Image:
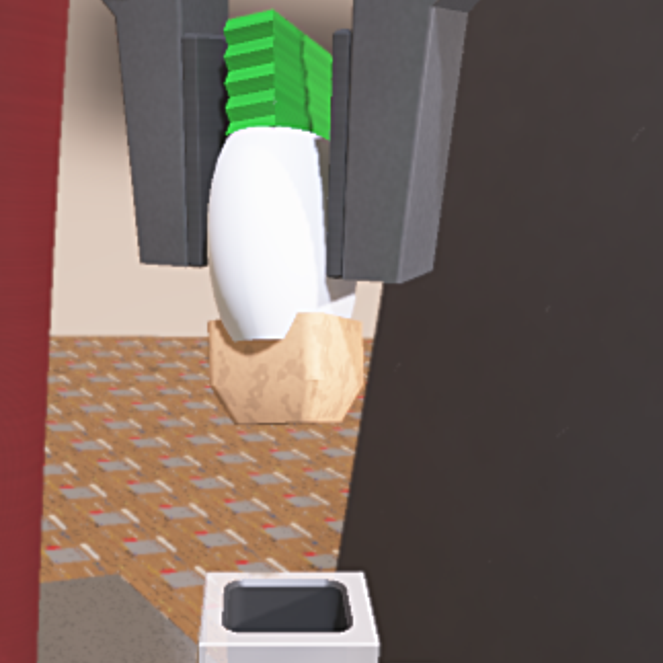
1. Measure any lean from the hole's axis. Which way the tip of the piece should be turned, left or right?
It should be turned to the left.
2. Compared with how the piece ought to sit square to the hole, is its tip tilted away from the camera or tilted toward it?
Toward it
